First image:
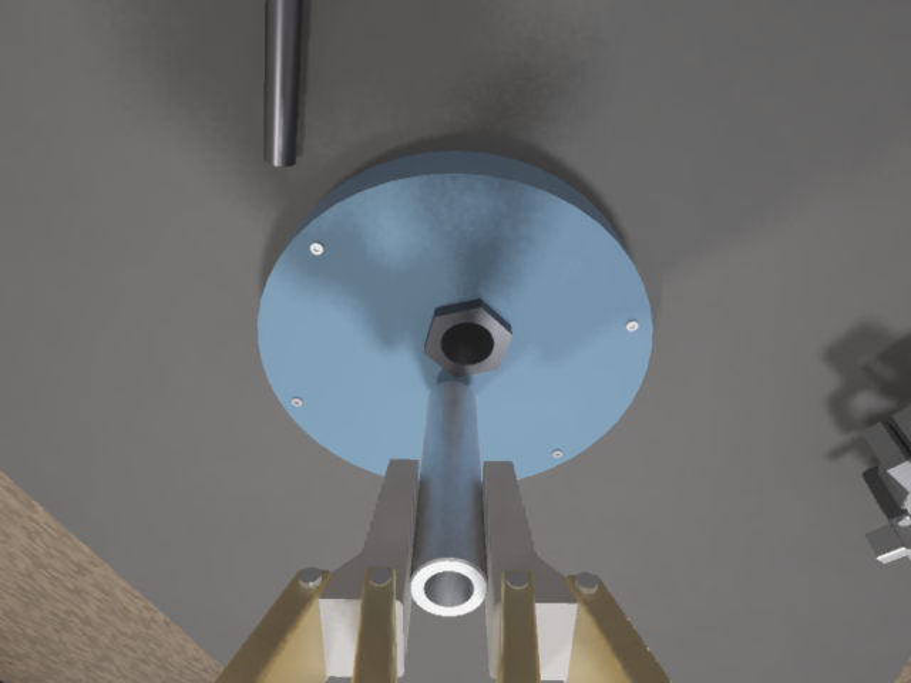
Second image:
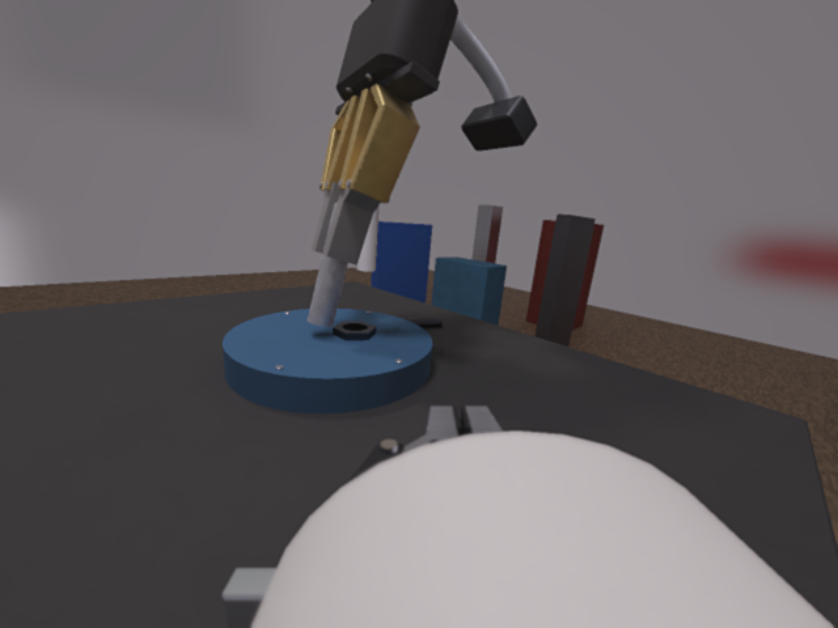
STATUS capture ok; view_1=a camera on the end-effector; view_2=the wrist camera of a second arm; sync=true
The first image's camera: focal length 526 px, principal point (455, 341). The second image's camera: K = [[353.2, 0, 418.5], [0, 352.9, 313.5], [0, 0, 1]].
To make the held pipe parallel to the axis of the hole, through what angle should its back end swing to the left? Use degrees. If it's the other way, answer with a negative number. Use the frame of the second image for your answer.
11.9
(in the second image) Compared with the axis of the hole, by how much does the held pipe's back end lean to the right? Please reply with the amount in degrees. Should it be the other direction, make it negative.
11.9
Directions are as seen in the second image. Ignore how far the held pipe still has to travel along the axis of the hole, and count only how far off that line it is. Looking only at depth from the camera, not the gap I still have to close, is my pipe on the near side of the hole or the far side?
It's on the near side.
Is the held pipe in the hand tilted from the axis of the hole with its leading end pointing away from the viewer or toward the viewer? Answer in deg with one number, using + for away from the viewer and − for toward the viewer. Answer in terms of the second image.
-4.1
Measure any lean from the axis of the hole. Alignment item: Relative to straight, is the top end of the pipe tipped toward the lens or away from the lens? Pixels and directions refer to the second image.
The top end is tipped 4.1° away from the lens.
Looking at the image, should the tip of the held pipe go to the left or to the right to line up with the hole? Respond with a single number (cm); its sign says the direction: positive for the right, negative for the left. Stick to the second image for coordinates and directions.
2.6
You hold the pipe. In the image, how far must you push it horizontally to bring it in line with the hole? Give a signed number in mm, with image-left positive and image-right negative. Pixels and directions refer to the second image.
-26 mm
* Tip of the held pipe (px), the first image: (451, 402)
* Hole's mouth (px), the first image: (467, 344)
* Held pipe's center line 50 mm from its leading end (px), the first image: (450, 484)
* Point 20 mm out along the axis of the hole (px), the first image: (467, 379)
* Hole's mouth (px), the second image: (355, 326)
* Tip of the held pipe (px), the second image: (320, 322)
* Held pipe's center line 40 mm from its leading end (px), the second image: (332, 272)
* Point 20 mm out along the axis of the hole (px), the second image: (355, 302)
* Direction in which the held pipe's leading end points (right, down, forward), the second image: [-0.27, 0.95, 0.15]
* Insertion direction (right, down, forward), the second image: [-0.08, 0.96, 0.27]
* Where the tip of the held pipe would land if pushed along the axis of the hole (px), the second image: (320, 327)
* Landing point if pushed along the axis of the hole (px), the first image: (451, 395)
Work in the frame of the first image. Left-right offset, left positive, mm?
6 mm
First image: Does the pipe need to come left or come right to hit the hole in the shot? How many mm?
Right, 6 mm
